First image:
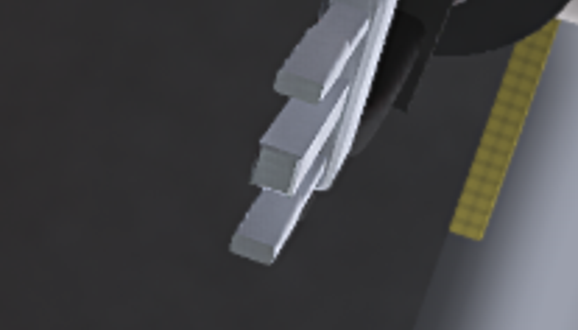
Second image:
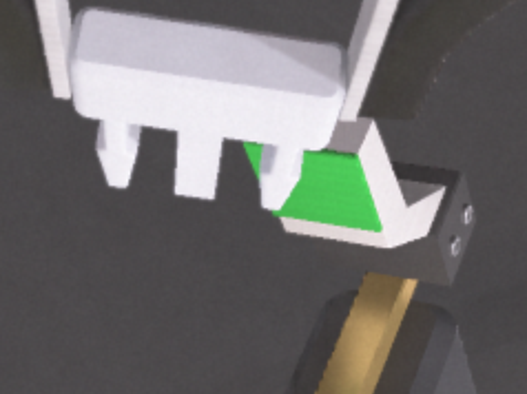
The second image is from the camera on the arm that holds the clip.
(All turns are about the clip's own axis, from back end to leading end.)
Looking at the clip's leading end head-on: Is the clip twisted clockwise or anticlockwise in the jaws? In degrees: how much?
Anticlockwise, 4 degrees
